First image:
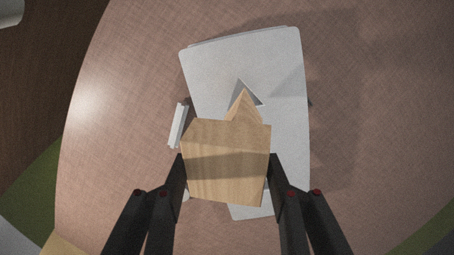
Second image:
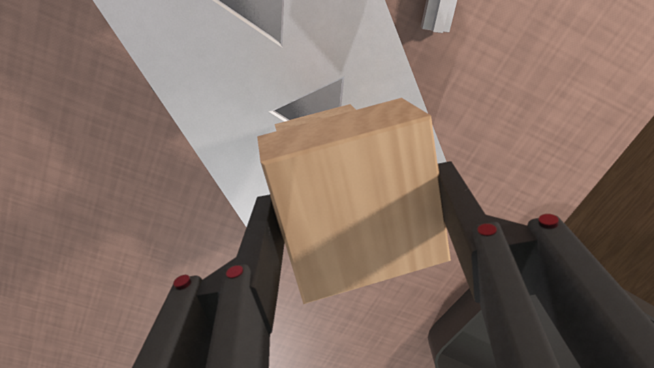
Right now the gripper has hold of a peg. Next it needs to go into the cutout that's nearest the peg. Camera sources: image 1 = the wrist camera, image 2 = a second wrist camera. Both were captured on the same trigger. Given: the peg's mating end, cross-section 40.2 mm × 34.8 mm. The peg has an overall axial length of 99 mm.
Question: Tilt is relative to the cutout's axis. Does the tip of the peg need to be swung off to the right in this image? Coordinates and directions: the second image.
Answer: Yes.

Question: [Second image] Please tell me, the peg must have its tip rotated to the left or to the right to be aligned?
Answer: To the right.

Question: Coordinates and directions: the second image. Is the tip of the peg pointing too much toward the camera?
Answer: No

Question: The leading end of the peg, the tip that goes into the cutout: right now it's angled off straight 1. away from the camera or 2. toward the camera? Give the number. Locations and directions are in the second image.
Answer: 1

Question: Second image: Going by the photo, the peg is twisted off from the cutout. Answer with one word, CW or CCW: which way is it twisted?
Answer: CW

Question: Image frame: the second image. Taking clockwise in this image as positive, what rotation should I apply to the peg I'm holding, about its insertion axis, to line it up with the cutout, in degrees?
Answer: -13°
